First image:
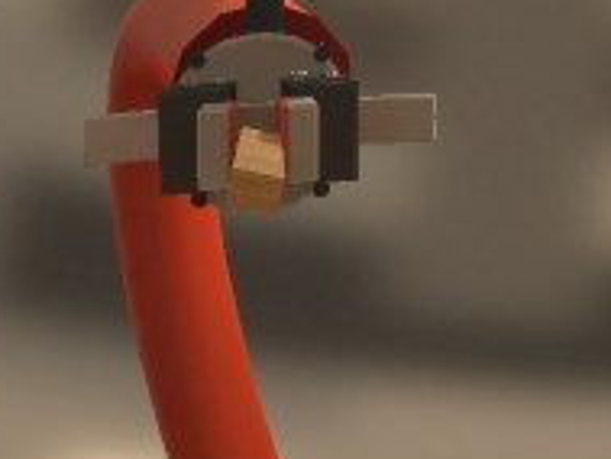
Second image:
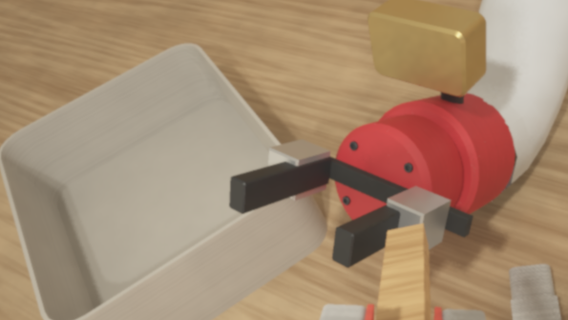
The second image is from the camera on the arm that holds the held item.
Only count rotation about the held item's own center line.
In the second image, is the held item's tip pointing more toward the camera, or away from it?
Away
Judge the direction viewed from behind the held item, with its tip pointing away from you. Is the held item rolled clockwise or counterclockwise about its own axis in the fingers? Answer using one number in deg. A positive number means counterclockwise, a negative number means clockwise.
15.6
